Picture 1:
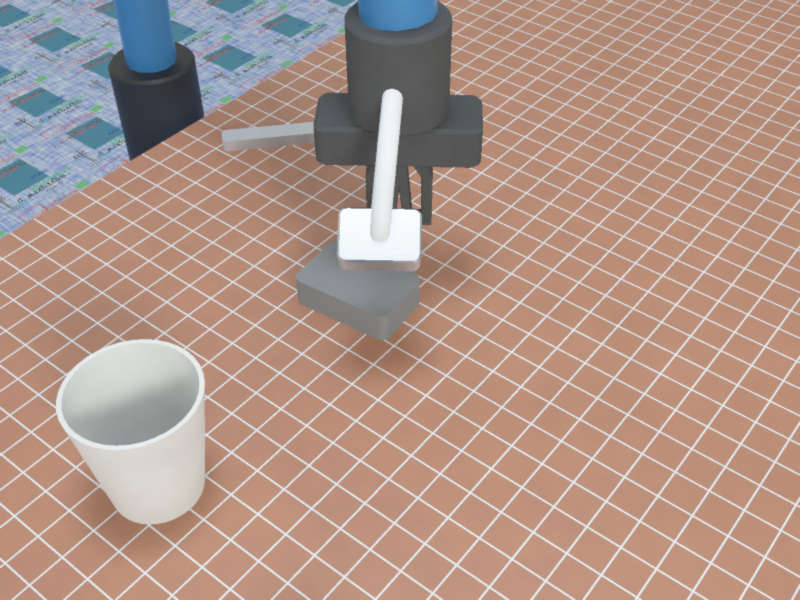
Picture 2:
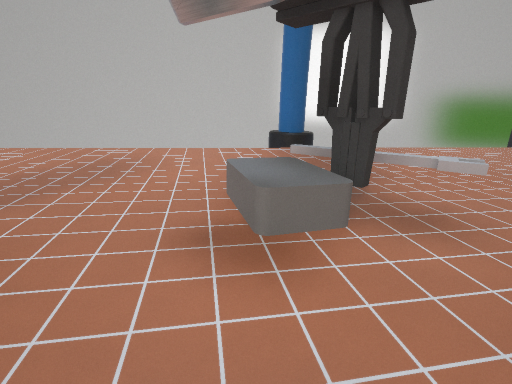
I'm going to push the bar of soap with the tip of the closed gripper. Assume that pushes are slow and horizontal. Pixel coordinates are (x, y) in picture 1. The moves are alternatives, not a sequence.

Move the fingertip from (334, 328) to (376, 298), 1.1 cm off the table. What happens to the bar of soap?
It slides, and turns counterclockwise by about 35° (seen from above).

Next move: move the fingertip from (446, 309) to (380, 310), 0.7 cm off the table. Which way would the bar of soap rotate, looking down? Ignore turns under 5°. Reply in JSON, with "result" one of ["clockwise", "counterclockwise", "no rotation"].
{"result": "clockwise"}

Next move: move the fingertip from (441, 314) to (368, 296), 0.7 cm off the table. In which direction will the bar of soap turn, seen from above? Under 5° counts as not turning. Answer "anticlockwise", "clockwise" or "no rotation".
no rotation

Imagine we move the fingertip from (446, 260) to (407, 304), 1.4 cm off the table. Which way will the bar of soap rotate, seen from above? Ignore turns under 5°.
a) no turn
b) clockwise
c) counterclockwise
b

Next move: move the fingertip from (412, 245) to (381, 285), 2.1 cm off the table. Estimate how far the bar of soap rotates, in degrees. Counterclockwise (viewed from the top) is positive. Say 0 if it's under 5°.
-22

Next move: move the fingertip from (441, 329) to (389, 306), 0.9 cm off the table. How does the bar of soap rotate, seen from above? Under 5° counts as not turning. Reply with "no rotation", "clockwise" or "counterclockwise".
no rotation

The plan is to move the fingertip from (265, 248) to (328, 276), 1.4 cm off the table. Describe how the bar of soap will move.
It slides along with almost no turn.
